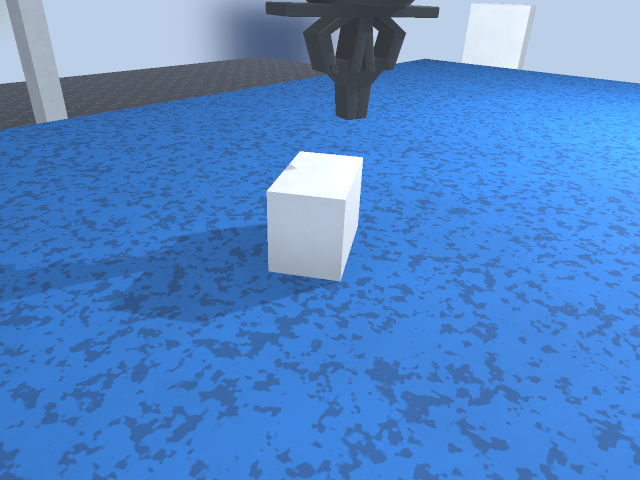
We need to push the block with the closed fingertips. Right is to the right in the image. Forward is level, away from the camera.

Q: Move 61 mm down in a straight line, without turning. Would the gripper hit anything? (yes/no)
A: yes
